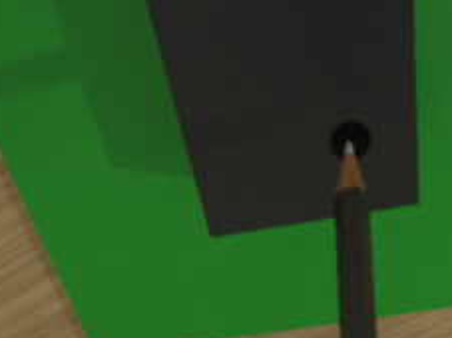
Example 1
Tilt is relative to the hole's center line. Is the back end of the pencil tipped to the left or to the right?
left
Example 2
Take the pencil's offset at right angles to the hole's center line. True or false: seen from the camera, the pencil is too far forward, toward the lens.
True
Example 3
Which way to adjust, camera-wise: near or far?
Far.
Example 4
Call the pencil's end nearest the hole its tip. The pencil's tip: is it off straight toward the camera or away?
Toward, by 21°.
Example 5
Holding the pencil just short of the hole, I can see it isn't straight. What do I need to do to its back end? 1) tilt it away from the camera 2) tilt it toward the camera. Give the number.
2
